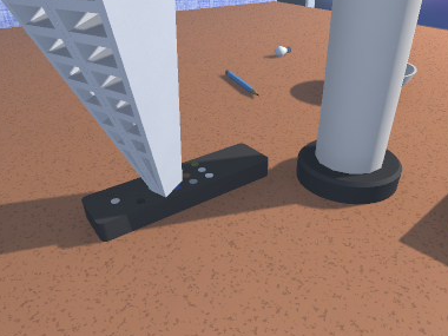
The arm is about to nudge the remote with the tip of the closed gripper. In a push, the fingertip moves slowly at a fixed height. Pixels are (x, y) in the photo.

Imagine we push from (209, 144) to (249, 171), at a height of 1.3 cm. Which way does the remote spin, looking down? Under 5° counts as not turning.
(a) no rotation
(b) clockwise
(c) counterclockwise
b
